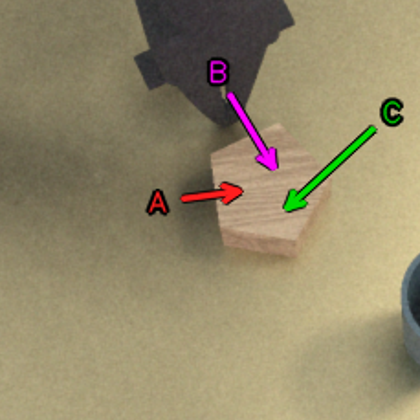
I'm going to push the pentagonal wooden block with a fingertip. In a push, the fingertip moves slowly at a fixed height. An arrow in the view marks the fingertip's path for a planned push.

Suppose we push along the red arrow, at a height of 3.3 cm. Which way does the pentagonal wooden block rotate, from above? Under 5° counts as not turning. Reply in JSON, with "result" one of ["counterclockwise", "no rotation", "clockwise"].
{"result": "no rotation"}
